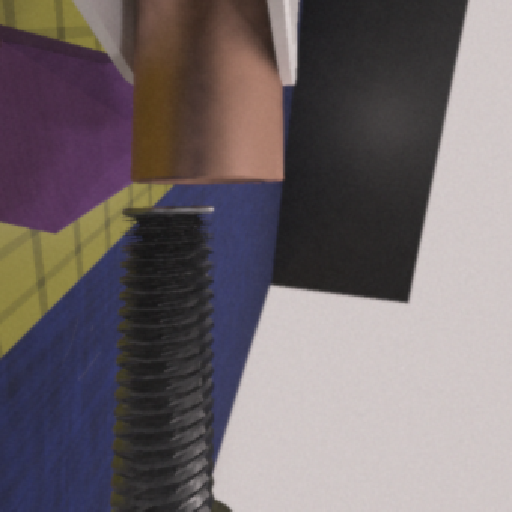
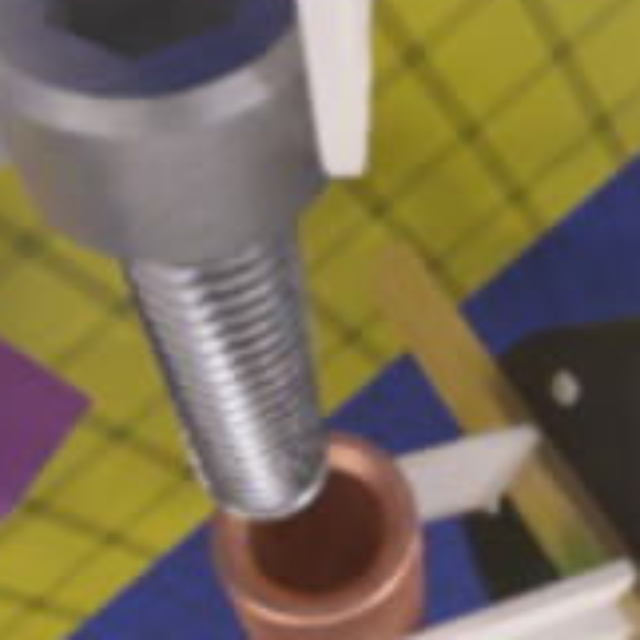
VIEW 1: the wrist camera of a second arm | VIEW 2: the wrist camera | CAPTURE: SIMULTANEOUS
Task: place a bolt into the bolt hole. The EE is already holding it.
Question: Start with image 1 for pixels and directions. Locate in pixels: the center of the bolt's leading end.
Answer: (169, 207)

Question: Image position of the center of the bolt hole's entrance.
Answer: (210, 181)

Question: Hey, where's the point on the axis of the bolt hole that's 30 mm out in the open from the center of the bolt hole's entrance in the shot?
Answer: (209, 360)

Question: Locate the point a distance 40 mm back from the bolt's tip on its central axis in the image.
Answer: (165, 448)

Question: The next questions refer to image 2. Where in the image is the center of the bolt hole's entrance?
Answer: (314, 521)

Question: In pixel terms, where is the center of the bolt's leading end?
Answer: (265, 462)

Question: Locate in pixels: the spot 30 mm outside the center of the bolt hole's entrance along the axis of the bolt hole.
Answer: (282, 396)

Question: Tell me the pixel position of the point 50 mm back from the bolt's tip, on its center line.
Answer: (195, 184)

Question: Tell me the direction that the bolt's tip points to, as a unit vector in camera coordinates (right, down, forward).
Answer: [-0.03, 0.55, 0.84]

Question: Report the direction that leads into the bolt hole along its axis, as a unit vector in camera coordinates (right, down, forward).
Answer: [0.00, 0.54, 0.84]

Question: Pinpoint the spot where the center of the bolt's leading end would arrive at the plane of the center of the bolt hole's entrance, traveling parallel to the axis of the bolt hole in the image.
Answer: (270, 478)

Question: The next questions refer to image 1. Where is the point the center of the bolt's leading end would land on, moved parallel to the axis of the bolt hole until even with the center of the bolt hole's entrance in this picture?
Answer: (170, 183)

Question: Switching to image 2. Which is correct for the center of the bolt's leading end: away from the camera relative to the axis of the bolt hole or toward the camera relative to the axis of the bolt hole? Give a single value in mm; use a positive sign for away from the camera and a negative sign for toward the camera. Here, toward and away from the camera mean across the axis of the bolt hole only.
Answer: +7.5

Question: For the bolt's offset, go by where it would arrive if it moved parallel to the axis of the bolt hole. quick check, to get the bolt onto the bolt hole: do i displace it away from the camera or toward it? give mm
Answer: toward the camera, 7.5 mm

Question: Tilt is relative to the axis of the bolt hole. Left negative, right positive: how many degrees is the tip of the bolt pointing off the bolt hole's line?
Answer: -2°

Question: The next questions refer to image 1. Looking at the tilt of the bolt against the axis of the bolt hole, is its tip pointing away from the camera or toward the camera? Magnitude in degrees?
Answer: Away, 2 deg

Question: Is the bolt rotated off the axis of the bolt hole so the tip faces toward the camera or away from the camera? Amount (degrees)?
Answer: Away, 2 deg
